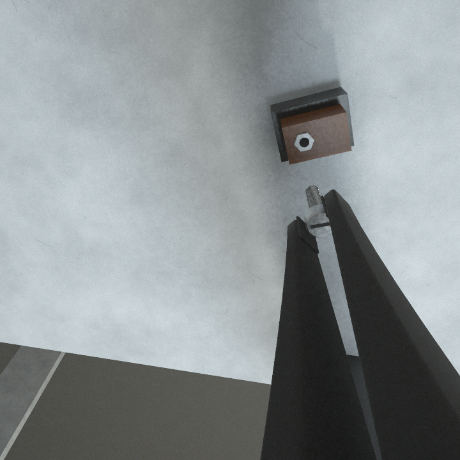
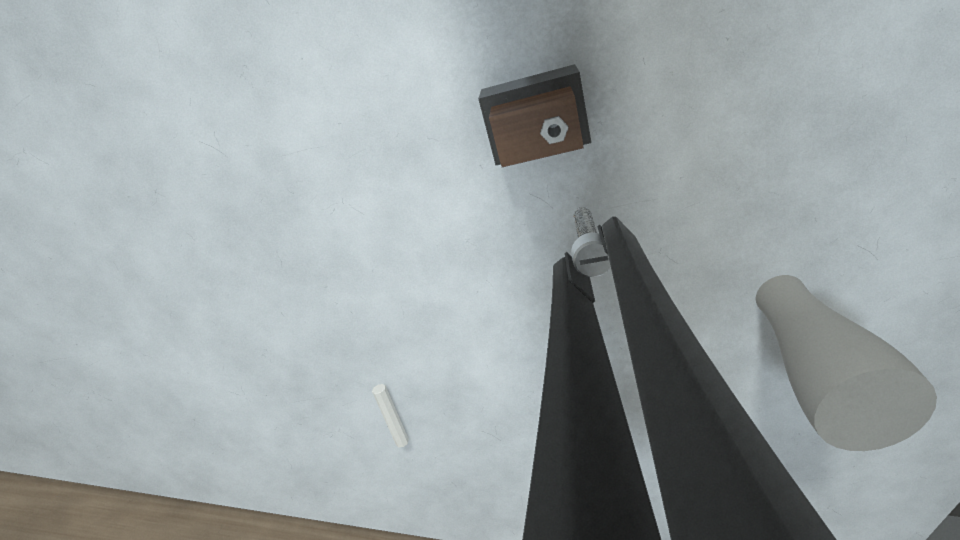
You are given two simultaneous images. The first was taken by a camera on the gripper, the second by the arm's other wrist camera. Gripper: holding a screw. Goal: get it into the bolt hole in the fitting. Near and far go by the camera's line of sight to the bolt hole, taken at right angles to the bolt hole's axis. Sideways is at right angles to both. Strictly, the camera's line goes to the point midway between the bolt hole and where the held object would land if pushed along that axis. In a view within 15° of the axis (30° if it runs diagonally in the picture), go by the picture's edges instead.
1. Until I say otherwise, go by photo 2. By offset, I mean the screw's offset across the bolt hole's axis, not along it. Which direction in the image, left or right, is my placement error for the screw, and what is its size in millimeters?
Right, 3.2 mm

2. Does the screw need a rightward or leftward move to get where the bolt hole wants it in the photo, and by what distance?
Leftward, 3.2 mm

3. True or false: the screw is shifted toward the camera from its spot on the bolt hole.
False

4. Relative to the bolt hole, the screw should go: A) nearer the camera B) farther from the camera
A
